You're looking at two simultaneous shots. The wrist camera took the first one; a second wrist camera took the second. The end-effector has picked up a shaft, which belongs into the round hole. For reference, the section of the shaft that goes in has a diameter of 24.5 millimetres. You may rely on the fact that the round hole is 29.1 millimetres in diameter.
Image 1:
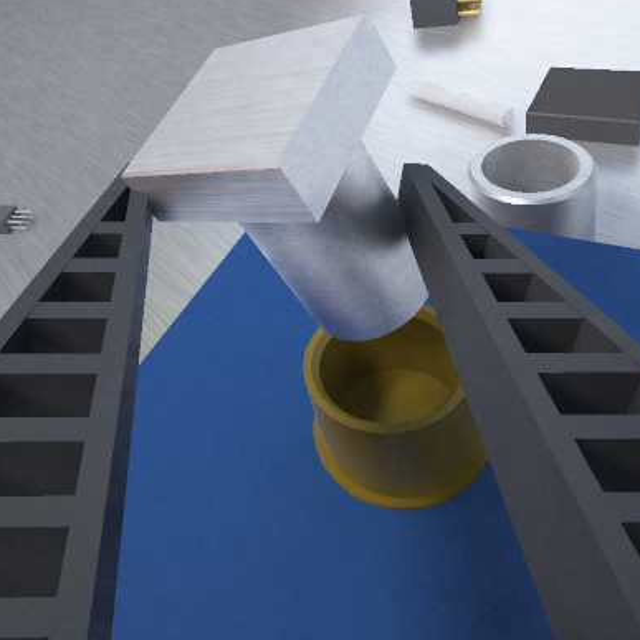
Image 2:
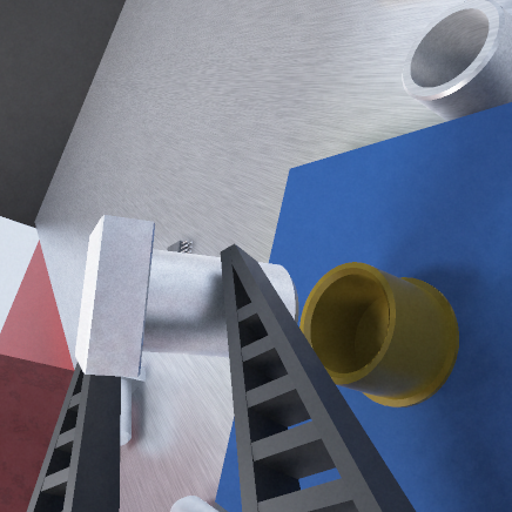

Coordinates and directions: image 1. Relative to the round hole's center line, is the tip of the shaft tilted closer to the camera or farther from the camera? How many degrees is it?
2° farther

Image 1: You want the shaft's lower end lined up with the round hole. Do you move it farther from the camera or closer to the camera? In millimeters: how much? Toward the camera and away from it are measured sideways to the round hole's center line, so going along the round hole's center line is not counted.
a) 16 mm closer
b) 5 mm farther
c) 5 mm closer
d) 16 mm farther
b

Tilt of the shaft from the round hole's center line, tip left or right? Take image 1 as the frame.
Right

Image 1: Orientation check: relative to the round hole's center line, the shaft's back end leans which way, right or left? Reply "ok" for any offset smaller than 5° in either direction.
Left
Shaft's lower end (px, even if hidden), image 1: (374, 291)
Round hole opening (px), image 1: (385, 359)
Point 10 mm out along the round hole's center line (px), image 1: (378, 327)
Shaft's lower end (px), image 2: (279, 312)
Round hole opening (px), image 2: (342, 321)
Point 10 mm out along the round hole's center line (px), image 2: (317, 311)
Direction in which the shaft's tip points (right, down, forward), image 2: [0.96, 0.13, 0.24]
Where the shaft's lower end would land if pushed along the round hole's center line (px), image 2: (348, 335)
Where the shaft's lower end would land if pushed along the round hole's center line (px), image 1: (392, 378)
